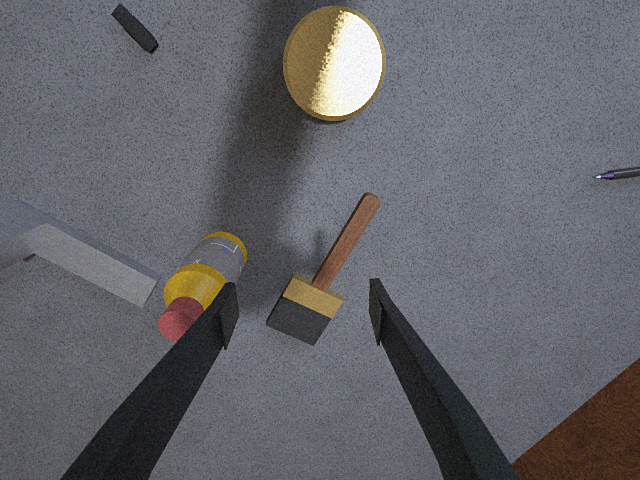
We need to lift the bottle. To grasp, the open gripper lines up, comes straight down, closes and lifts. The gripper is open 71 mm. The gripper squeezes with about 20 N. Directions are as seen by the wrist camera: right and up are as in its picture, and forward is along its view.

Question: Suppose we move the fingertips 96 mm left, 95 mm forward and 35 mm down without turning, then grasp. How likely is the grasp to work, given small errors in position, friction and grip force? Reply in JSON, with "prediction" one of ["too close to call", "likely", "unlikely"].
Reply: {"prediction": "likely"}

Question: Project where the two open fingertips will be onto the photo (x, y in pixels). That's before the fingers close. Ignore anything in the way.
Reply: [148, 321] and [234, 319]

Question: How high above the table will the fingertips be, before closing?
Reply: 109 mm
